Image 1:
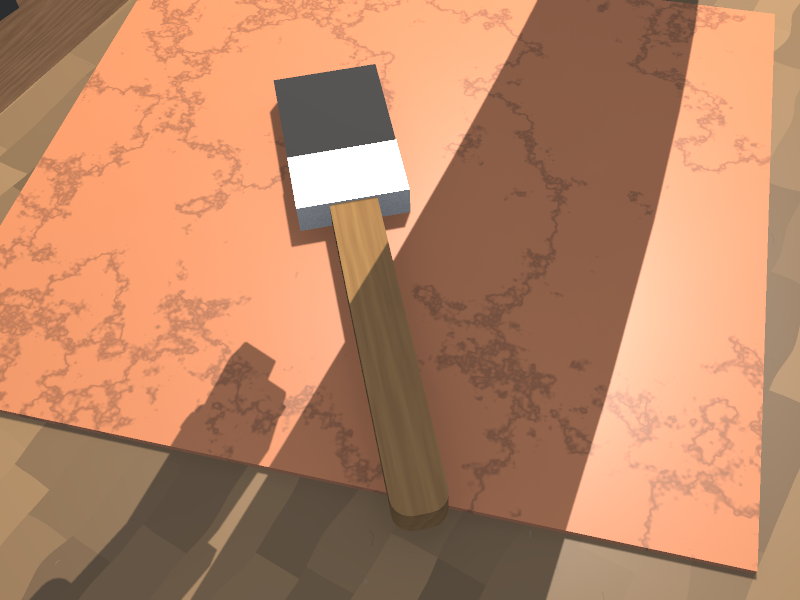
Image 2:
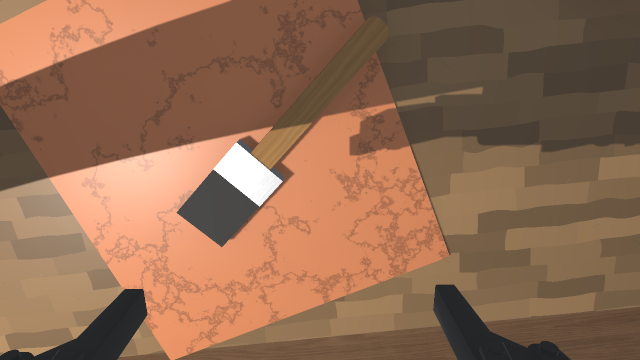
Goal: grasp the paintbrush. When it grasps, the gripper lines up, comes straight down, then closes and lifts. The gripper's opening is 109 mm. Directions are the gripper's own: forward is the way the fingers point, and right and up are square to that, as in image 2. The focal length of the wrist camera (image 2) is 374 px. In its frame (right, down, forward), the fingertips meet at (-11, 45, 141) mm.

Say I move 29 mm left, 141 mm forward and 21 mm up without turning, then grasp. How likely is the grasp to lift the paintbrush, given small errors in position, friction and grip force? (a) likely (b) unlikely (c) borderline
a

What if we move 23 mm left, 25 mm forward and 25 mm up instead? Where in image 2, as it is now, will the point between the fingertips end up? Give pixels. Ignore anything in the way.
(239, 214)

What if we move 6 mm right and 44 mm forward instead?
(308, 246)

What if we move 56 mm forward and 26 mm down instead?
(298, 279)

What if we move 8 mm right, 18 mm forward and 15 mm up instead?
(311, 241)

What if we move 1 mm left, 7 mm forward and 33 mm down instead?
(292, 357)

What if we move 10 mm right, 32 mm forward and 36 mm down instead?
(317, 326)

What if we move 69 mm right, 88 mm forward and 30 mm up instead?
(416, 164)

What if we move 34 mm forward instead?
(295, 256)
